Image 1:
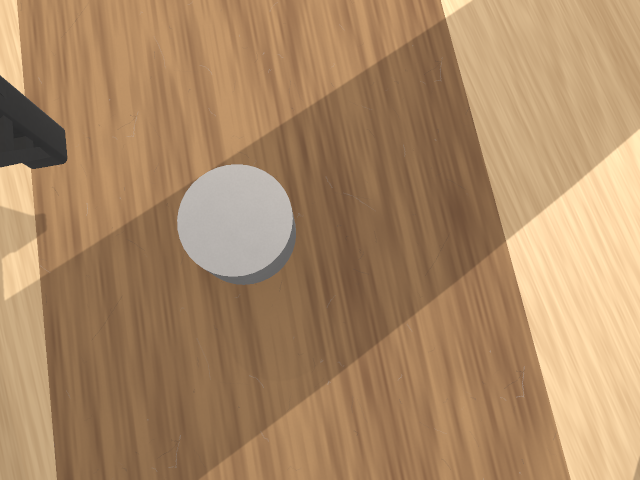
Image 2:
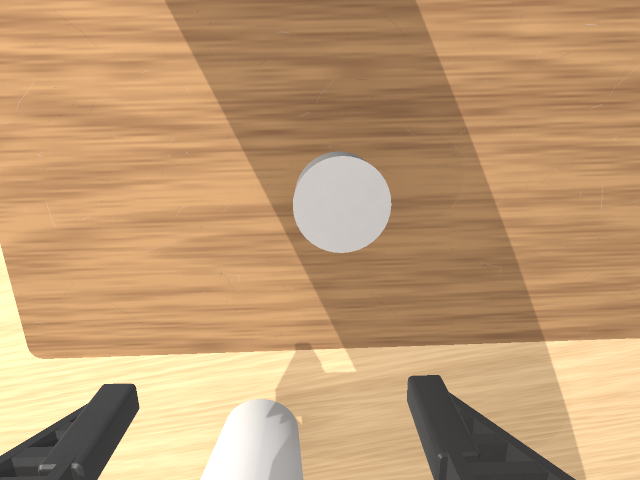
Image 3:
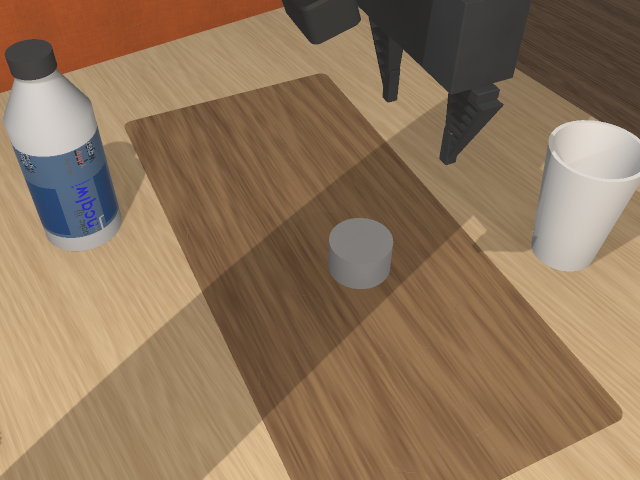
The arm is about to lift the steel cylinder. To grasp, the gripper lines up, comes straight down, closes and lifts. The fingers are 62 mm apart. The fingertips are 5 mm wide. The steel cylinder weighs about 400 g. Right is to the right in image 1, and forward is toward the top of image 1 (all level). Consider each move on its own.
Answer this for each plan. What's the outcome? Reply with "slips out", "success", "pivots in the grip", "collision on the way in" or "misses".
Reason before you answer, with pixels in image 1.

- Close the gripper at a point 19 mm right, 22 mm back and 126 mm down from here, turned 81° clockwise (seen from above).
Open fingertips: [161, 251] and [296, 205]
Their height above the table: 16 mm
Way in: clear.
The fingers overlap it by 13 mm from their tips.
Width at the pads: 48 mm
Once gripped, the pads press on it head-on.
Weight: about 400 g
Center of mass: [240, 226], 1 mm horizontally from the middle of where it's gripped
The pads can hold that.
Answer: success

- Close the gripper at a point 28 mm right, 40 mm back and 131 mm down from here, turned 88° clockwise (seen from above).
Open fingertips: [179, 286] and [317, 255]
Their height above the table: 10 mm
Way in: clear.
The fingers overlap it by 18 mm from their tips.
They meet a corner or a slope.
That's too steep for friction to hold.
Answer: slips out

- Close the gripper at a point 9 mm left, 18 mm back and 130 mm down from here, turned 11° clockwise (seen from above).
Open fingertips: [162, 292] and [172, 158]
Their height above the table: 11 mm
Way in: clear.
Between the pads: nothing. They close 7 mm to the side of it.
Answer: misses

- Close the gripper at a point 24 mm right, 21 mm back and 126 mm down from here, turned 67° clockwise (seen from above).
Open fingertips: [179, 264] and [299, 189]
Their height above the table: 16 mm
Way in: clear.
The fingers overlap it by 13 mm from their tips.
Width at the pads: 47 mm
Once gripped, the pads press on it head-on.
Weight: about 400 g
Center of mass: [240, 226], 1 mm horizontally from the middle of where it's gripped
The pads can hold that.
Answer: success

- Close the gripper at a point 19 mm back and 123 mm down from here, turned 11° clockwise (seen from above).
Open fingertips: [179, 292] and [189, 154]
Their height above the table: 18 mm
Way in: clear.
The fingers overlap it by 10 mm from their tips.
They meet a corner or a slope.
That's too steep for friction to hold.
Answer: slips out
